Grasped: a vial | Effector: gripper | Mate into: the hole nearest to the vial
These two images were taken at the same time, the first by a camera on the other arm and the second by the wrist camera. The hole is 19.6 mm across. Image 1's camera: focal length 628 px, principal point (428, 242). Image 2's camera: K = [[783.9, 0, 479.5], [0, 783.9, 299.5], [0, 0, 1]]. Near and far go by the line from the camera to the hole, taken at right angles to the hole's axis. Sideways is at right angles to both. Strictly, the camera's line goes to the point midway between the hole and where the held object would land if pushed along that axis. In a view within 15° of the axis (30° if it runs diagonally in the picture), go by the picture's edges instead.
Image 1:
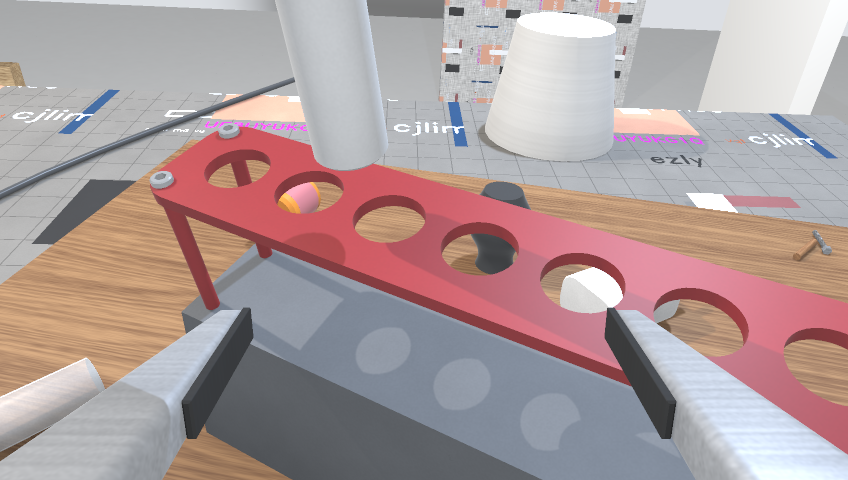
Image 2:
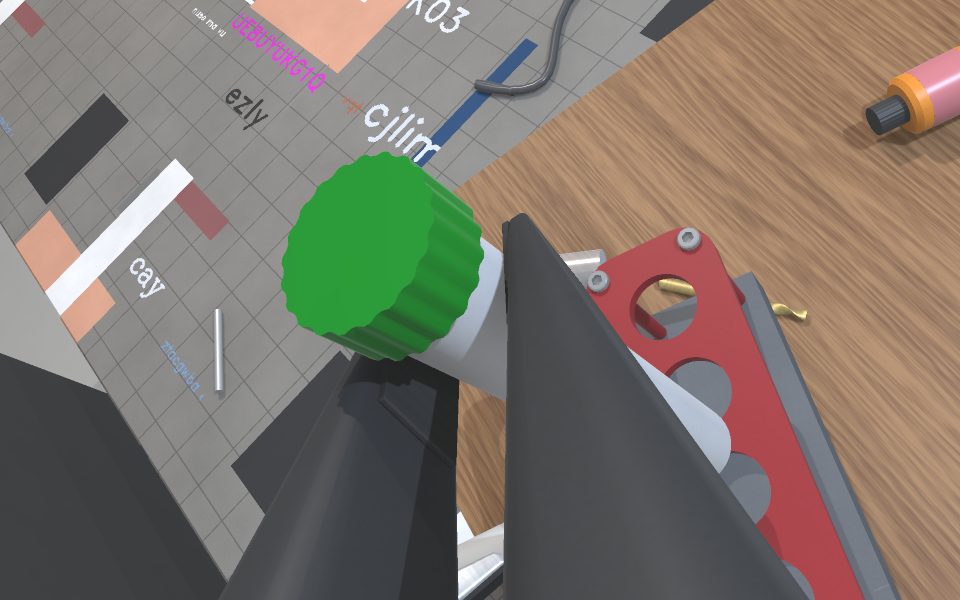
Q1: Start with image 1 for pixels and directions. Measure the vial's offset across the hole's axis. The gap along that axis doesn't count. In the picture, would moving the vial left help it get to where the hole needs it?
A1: No

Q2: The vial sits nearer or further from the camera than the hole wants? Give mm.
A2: Further, 4.7 mm.

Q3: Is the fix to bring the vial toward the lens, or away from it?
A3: Toward the lens, 4.7 mm.

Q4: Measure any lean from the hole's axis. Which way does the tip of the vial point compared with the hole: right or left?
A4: Right

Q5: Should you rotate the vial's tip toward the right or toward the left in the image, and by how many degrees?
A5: Toward the left, 2°
